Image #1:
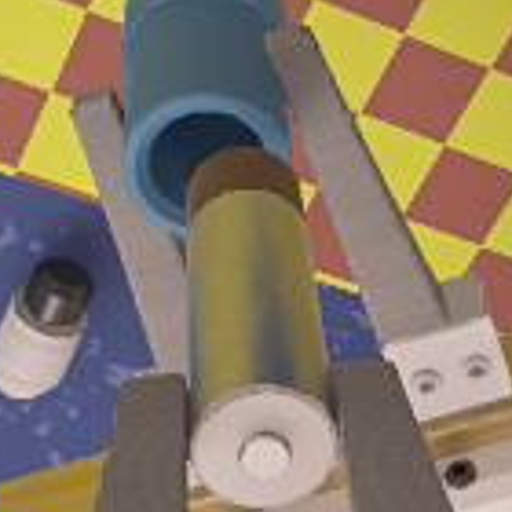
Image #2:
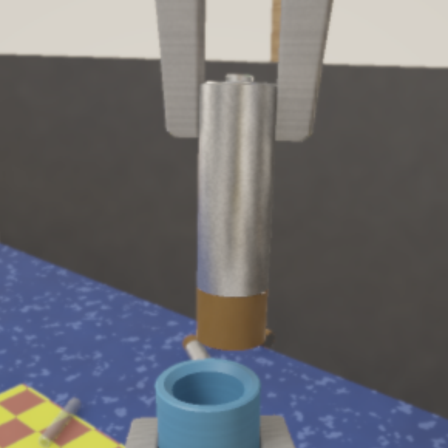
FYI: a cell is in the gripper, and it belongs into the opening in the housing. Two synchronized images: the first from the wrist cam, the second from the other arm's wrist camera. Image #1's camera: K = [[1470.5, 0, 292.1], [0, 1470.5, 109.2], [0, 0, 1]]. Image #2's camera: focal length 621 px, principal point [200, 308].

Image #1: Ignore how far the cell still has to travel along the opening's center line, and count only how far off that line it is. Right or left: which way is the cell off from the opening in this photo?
It's off to the right.

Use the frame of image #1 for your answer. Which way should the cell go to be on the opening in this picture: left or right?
left

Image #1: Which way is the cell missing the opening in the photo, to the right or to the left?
It's missing it to the right.

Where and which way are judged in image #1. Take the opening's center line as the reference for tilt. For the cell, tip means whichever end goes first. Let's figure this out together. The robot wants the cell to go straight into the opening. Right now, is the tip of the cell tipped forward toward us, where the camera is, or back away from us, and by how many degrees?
Back away from us, 4 degrees.

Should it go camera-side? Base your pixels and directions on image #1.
No.
